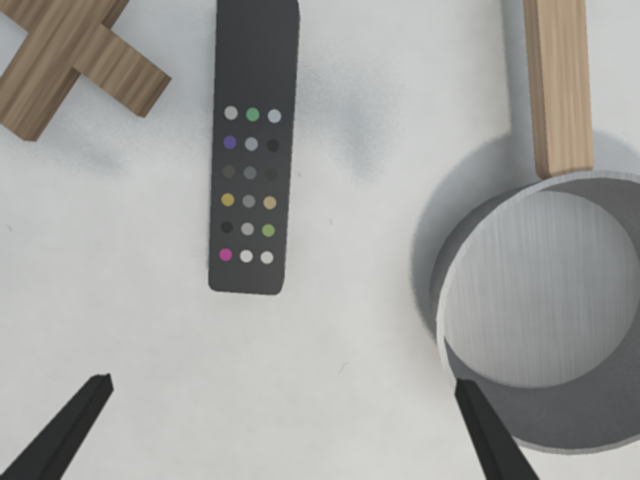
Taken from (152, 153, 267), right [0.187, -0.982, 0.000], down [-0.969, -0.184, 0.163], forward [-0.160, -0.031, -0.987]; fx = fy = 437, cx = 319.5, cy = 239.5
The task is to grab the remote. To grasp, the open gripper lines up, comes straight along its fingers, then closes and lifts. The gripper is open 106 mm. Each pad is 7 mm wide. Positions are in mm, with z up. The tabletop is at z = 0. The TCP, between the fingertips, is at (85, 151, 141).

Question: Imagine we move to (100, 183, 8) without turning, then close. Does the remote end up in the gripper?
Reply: Yes
